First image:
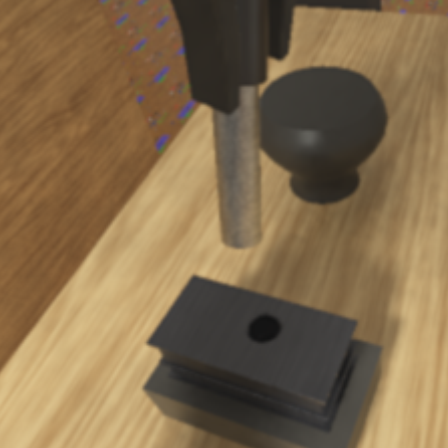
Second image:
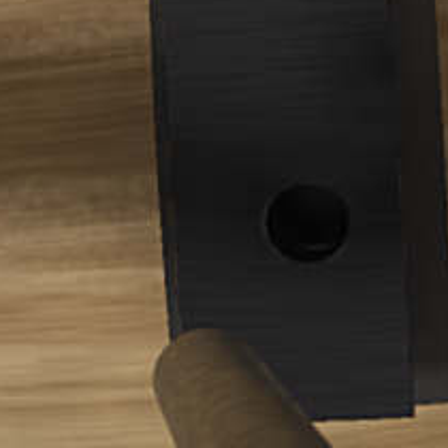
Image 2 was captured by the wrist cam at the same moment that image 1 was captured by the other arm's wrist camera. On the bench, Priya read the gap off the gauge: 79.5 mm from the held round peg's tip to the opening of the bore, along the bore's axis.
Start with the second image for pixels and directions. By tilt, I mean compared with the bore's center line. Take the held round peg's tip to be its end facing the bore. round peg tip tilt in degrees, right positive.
-19.1
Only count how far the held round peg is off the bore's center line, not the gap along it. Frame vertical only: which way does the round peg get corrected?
Toward the top
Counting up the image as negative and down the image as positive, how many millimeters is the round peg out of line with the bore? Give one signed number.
+9.2 mm
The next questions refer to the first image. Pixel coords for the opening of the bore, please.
(263,327)
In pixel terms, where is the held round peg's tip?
(241,238)
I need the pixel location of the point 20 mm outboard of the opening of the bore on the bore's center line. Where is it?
(257,305)
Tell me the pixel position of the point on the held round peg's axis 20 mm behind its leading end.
(239,190)
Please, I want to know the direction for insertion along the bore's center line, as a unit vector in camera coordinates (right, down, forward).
[0.06, 0.60, 0.80]
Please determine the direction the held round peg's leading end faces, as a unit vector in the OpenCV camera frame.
[-0.06, 0.81, 0.58]
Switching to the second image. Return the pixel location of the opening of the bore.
(306,224)
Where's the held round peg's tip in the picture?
(207,379)
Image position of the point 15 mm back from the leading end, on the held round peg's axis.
(227,414)
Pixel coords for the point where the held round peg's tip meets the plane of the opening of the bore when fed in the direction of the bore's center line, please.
(269,264)
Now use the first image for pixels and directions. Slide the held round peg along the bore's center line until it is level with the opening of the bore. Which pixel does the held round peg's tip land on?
(271,345)
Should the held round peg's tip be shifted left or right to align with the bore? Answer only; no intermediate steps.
Left
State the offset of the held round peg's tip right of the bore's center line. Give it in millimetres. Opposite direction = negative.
1.5
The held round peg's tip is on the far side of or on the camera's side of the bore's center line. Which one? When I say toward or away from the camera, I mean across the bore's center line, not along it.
Camera's side
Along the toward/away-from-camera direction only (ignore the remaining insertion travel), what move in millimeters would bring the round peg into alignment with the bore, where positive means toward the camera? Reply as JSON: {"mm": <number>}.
{"mm": -12.1}
